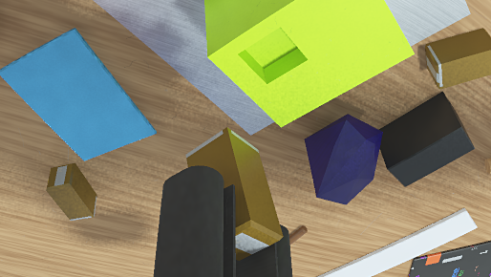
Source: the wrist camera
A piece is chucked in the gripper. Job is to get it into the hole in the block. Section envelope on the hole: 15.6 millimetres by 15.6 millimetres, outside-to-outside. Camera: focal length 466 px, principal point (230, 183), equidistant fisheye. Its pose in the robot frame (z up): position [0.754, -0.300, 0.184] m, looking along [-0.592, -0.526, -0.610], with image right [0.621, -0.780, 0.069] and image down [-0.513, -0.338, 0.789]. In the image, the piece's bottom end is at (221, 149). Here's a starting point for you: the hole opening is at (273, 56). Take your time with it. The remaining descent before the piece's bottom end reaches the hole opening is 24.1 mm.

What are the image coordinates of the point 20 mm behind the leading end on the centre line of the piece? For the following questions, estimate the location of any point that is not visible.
(235, 207)
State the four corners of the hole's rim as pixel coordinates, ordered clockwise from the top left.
(237, 54), (280, 26), (308, 59), (266, 84)
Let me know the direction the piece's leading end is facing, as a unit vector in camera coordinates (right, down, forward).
[-0.19, -0.81, 0.55]
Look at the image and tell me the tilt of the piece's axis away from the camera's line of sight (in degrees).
52
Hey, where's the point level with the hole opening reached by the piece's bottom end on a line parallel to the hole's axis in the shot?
(217, 93)
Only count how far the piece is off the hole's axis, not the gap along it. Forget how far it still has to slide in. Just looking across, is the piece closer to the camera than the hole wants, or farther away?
farther away
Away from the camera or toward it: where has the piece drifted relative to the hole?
Away from it
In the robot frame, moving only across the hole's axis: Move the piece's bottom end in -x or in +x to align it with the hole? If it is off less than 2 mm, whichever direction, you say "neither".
+x
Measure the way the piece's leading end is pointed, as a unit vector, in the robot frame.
[-0.03, 0.13, -0.99]
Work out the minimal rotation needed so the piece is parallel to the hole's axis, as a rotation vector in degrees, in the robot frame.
[-8, -2, 0]
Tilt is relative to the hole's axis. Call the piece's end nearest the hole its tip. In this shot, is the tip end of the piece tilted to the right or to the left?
It's tilted to the left.
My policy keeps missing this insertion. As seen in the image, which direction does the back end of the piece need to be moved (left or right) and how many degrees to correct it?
Left, 7 degrees
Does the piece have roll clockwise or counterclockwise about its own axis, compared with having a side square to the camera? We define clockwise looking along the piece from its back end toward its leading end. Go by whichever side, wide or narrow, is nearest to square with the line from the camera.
Counterclockwise
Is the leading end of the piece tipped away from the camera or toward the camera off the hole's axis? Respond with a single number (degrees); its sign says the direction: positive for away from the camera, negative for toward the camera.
-4
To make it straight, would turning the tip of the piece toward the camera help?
No
